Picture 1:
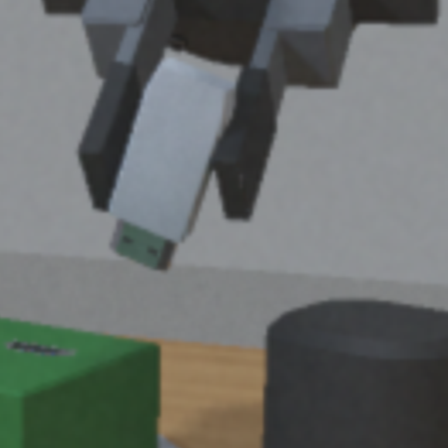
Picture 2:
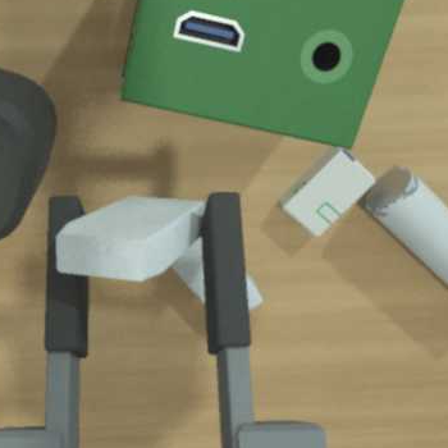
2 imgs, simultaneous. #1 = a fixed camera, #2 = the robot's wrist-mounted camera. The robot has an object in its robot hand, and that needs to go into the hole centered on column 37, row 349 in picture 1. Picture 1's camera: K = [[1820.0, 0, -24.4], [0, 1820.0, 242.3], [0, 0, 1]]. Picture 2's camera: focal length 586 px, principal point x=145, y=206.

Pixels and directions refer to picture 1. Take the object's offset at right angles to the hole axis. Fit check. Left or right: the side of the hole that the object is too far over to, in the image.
Right

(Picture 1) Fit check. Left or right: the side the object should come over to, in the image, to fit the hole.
Left

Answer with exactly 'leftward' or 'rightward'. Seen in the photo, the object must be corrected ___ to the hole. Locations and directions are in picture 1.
leftward

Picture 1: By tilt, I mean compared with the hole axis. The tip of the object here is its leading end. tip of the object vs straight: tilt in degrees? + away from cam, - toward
+16°

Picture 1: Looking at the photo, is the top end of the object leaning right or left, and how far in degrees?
Right, 15°

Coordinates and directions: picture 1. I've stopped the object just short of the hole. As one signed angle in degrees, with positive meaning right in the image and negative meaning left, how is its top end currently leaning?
15°

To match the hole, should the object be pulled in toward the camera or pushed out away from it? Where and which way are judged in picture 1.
Pulled in

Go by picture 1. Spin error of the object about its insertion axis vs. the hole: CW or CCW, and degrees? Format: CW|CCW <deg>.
CCW 14

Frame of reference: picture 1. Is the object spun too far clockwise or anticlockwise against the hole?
anticlockwise
